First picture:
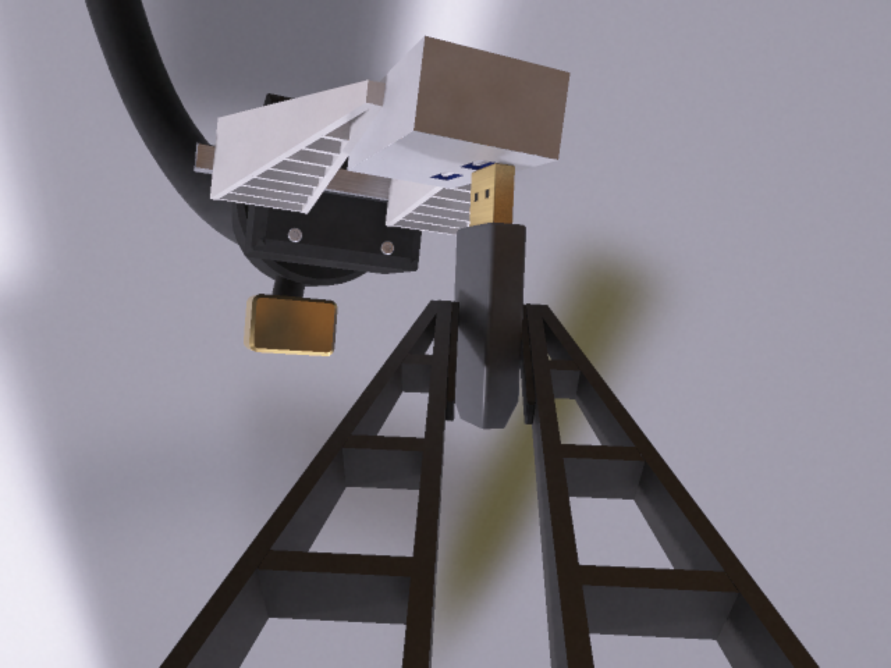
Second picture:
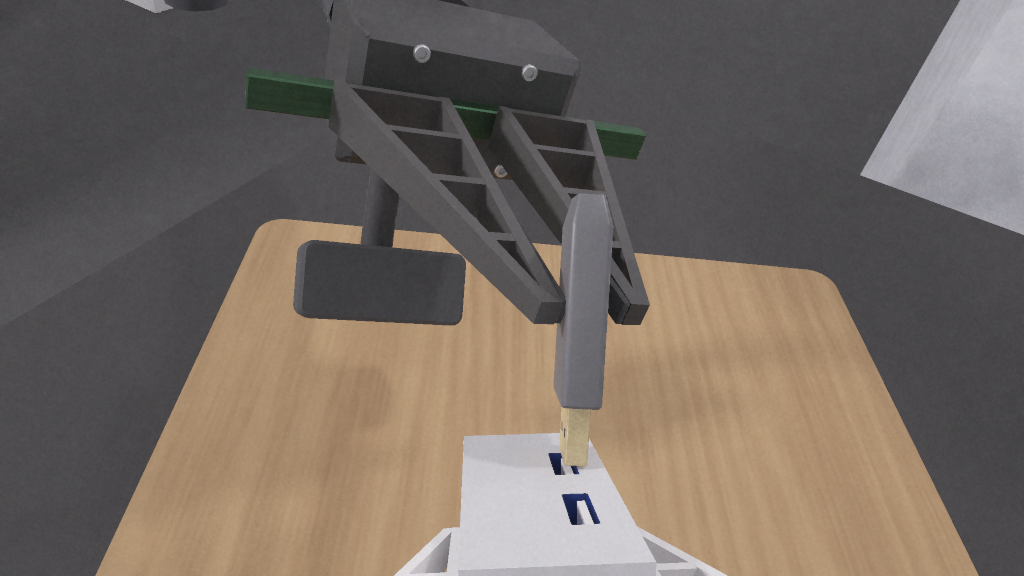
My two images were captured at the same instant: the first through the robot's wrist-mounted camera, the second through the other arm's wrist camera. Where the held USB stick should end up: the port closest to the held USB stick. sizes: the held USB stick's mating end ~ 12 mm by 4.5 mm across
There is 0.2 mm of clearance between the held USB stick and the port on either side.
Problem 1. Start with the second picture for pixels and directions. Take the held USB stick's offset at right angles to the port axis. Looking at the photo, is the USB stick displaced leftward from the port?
No
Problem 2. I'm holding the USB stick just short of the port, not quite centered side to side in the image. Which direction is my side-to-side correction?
Leftward.
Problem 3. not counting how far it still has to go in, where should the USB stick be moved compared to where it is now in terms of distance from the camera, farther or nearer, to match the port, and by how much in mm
nearer, 2 mm
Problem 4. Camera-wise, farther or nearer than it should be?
Farther
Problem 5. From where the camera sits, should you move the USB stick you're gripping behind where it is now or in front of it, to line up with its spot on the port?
In front
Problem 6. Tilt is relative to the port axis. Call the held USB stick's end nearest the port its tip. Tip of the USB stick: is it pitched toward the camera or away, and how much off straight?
Toward, 3°
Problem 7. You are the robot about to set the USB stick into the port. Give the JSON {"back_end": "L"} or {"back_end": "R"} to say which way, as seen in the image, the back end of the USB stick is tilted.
{"back_end": "R"}
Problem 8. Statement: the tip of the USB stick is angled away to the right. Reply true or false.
false
